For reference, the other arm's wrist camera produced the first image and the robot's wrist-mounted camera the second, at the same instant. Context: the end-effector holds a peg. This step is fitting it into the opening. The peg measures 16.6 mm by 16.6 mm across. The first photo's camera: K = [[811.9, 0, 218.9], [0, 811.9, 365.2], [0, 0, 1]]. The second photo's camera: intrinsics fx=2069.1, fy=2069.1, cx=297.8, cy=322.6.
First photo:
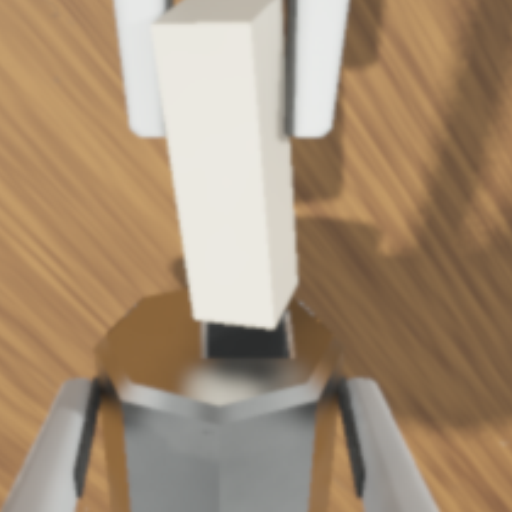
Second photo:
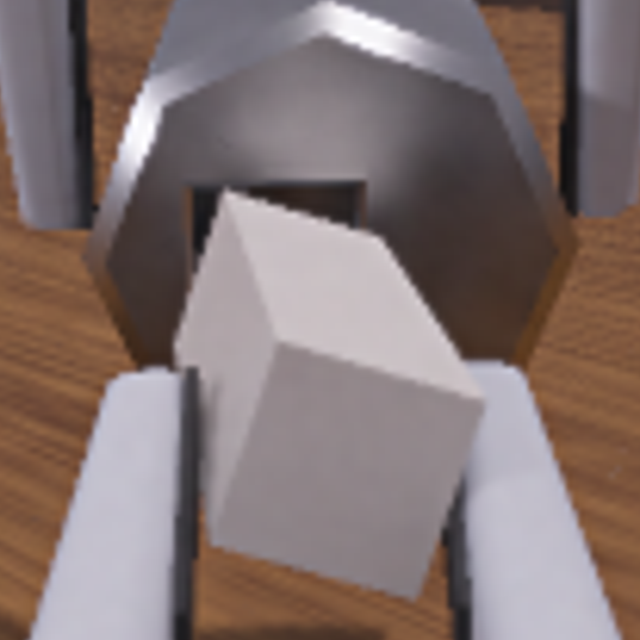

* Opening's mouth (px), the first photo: (246, 333)
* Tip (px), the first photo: (247, 300)
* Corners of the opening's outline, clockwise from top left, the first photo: (205, 312), (285, 312), (291, 356), (204, 356)
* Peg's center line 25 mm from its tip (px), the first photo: (235, 187)
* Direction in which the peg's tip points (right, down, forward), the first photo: [0.11, 0.79, 0.61]
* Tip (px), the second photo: (277, 291)
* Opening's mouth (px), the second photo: (277, 269)
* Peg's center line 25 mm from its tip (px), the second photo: (303, 358)
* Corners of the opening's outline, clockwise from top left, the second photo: (191, 191), (358, 187), (361, 345), (198, 349)
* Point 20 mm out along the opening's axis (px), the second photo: (275, 329)
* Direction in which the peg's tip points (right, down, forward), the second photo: [-0.10, -0.26, 0.96]
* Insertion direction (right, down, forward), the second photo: [0.00, -0.31, 0.95]
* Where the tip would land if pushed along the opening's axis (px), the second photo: (277, 268)
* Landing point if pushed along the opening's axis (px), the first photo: (246, 333)
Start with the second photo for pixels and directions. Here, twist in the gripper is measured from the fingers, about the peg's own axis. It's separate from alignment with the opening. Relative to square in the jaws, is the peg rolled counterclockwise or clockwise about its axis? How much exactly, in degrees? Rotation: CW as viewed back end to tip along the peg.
20° clockwise
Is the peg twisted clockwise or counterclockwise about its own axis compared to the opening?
Clockwise
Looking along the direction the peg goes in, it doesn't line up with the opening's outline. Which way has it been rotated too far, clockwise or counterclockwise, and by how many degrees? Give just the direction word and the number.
clockwise 20
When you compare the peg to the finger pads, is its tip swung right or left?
Left
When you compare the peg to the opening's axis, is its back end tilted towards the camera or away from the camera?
Towards
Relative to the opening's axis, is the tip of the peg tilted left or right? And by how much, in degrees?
6° left
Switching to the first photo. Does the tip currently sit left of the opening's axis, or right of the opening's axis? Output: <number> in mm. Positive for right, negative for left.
-0.1
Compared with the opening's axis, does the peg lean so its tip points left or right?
Right
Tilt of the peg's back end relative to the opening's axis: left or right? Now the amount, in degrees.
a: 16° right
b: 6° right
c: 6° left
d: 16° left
c
